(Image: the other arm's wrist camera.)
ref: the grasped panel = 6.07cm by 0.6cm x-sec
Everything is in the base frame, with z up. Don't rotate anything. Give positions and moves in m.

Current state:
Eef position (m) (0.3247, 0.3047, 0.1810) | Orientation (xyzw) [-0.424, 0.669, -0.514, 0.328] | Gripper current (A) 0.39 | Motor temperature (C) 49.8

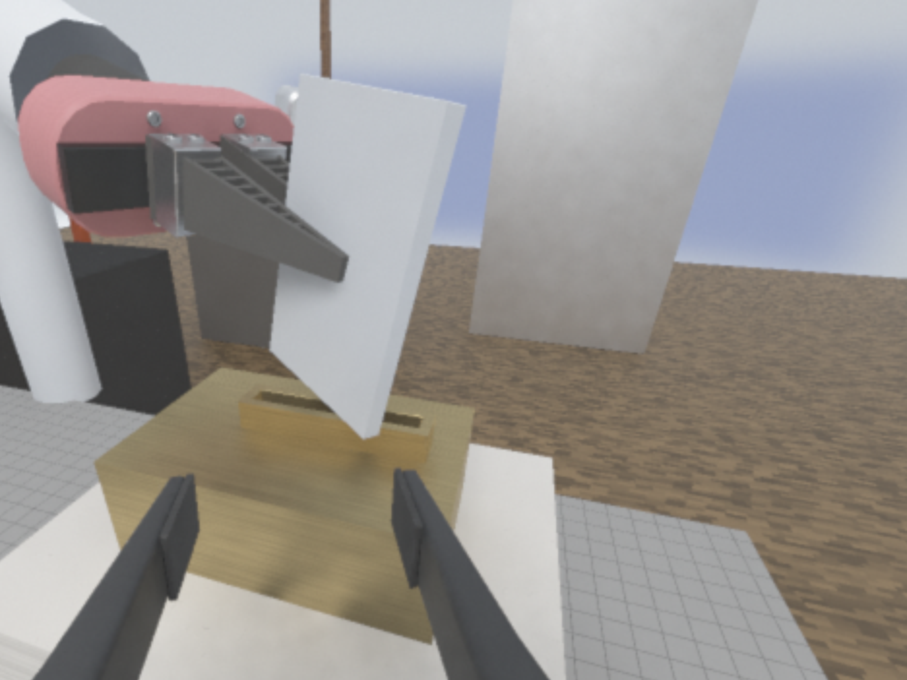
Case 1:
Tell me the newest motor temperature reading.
49.8 C
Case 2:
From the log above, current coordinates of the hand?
(0.3247, 0.3047, 0.1810)
